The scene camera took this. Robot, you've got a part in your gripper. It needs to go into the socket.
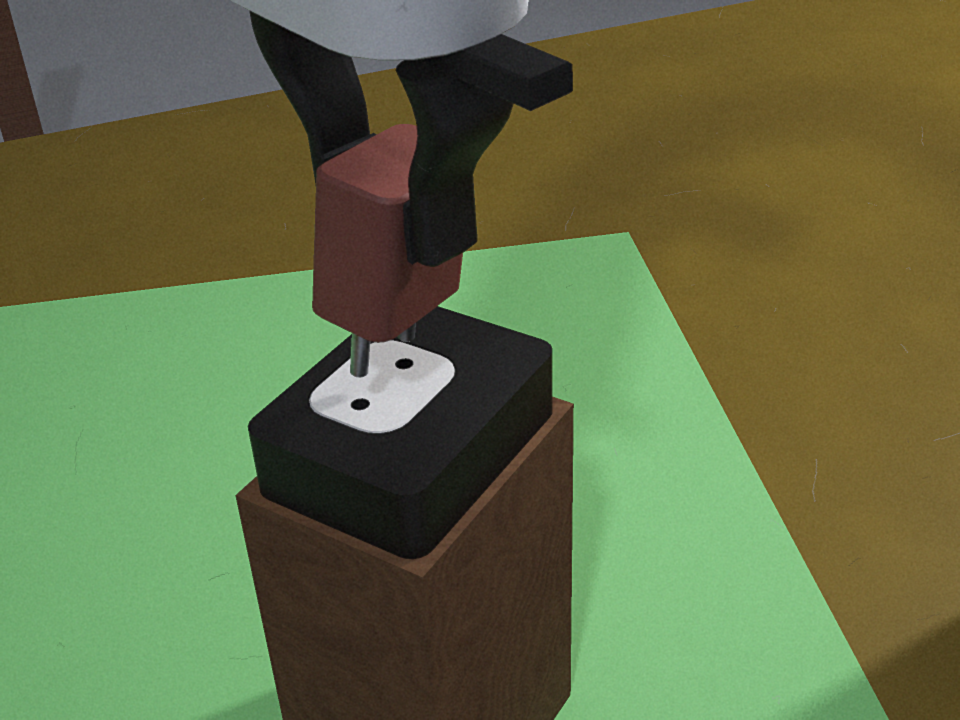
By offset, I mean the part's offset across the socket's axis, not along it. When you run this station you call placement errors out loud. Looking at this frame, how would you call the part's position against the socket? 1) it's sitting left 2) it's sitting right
2
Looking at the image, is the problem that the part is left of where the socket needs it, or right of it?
It's right of it.
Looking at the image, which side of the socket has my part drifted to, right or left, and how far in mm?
Right, 0.8 mm
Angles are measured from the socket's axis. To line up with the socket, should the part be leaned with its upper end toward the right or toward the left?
Its upper end should be leaned toward the left.
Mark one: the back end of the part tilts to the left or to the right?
right
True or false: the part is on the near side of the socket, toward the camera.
True
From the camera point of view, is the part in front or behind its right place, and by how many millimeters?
In front, 4.5 mm
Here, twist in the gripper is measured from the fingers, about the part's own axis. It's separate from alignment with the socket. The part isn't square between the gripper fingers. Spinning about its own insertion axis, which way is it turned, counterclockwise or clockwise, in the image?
counterclockwise
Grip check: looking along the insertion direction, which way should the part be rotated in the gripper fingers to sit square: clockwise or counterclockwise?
Clockwise
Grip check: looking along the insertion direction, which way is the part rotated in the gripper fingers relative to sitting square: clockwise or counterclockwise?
Counterclockwise
